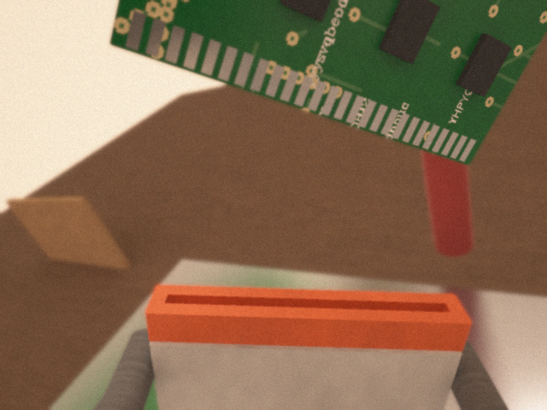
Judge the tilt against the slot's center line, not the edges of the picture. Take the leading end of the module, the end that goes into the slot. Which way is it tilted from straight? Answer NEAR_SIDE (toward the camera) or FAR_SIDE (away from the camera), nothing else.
NEAR_SIDE
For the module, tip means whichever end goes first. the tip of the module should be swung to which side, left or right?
right
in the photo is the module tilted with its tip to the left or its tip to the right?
left
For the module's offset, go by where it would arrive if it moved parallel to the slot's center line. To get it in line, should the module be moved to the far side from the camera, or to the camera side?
To the far side from the camera, 10 mm.
